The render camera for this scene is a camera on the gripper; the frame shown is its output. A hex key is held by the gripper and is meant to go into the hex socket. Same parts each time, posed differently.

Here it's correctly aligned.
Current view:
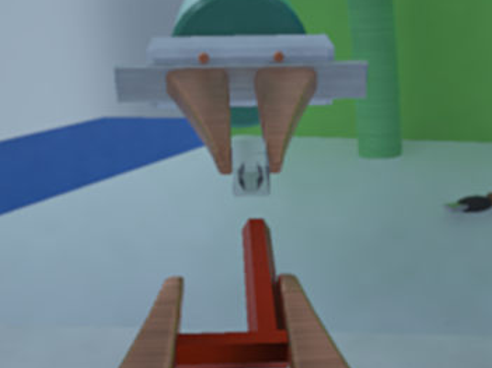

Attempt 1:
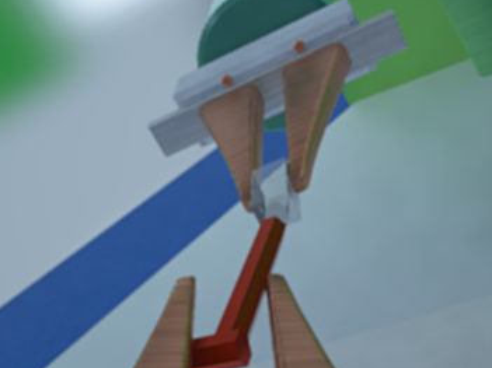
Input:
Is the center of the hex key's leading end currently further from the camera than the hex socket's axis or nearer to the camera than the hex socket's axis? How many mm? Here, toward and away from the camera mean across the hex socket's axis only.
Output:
Nearer, 1 mm
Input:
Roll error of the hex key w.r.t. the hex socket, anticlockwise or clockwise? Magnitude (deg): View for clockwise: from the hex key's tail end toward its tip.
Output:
Clockwise, 3 degrees
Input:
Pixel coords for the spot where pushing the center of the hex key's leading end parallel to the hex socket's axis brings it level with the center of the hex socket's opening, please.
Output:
(273, 209)
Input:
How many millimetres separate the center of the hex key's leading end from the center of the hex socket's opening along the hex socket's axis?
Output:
9 mm

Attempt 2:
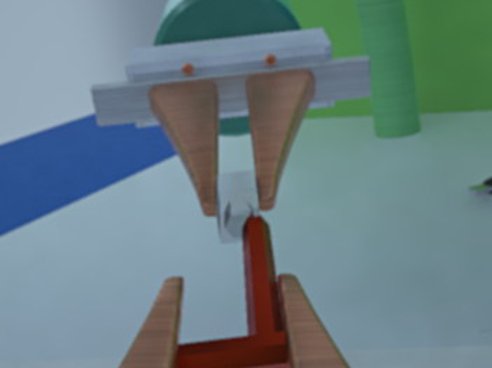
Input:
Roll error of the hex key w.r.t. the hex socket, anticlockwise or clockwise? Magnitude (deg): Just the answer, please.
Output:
Anticlockwise, 1 degree
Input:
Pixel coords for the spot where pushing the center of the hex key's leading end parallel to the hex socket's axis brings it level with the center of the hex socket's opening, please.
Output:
(255, 225)
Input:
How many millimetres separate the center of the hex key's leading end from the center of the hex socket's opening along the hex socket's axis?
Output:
0 mm

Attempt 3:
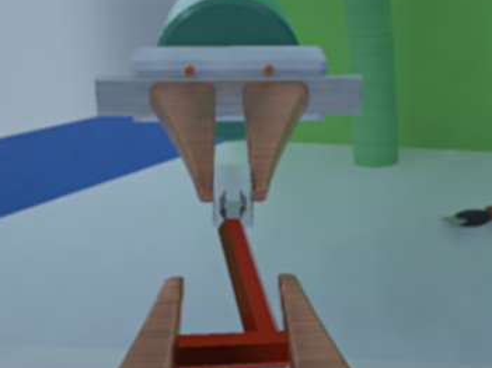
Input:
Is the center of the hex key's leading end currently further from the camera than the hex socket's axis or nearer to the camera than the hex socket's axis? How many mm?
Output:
Nearer, 2 mm
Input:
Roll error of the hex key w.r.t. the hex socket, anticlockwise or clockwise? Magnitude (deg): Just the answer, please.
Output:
Clockwise, 4 degrees
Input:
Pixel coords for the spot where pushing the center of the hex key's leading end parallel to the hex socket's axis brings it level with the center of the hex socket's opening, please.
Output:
(230, 207)
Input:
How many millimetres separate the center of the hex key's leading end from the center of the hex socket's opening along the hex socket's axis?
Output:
12 mm

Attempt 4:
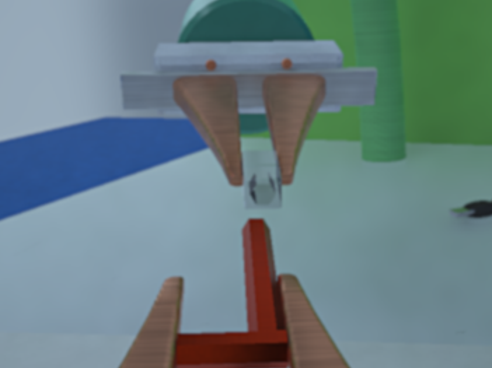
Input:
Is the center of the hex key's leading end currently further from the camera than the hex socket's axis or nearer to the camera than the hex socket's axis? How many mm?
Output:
Nearer, 2 mm
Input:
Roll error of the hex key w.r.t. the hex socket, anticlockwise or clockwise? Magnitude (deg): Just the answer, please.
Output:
0 degrees
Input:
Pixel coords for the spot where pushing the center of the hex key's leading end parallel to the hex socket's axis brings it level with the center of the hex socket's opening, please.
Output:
(252, 188)
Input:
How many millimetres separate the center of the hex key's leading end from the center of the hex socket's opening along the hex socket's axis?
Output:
25 mm

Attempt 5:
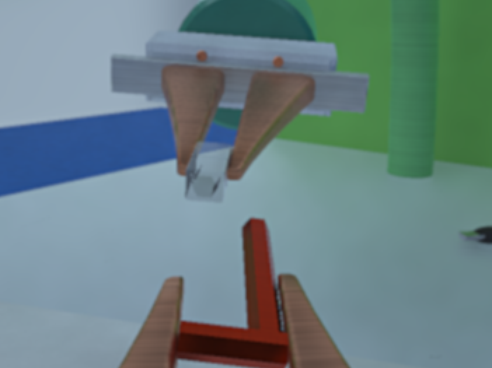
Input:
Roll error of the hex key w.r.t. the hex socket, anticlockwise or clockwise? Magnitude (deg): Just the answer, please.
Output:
Clockwise, 6 degrees
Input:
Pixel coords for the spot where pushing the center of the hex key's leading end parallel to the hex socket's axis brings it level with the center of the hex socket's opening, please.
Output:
(260, 193)
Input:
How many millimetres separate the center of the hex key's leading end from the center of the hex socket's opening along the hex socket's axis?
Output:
21 mm

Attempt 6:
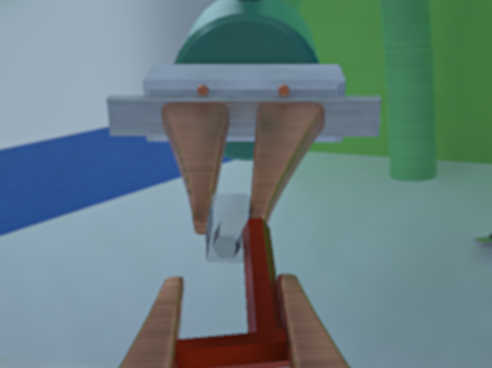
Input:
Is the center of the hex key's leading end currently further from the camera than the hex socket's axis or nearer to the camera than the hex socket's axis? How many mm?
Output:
Nearer, 7 mm
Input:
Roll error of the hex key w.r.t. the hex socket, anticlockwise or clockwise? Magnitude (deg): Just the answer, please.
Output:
Anticlockwise, 4 degrees
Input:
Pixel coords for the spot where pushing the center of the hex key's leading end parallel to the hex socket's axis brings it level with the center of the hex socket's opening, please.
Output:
(255, 225)
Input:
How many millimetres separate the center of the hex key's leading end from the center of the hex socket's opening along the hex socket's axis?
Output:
1 mm

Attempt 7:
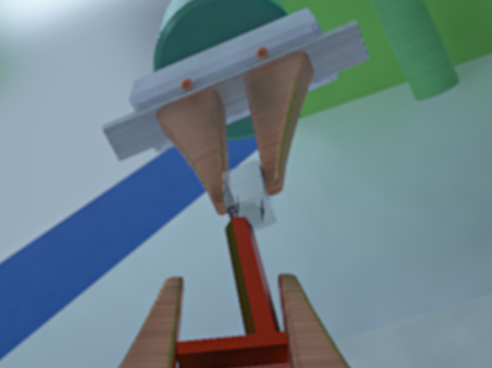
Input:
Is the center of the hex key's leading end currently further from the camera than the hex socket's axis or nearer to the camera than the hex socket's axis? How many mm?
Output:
Further, 1 mm
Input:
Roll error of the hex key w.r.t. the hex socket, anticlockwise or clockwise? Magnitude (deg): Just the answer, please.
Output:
Clockwise, 21 degrees
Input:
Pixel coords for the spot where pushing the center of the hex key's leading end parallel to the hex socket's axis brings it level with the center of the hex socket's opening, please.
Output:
(237, 221)
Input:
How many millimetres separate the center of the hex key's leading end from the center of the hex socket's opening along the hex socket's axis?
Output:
3 mm
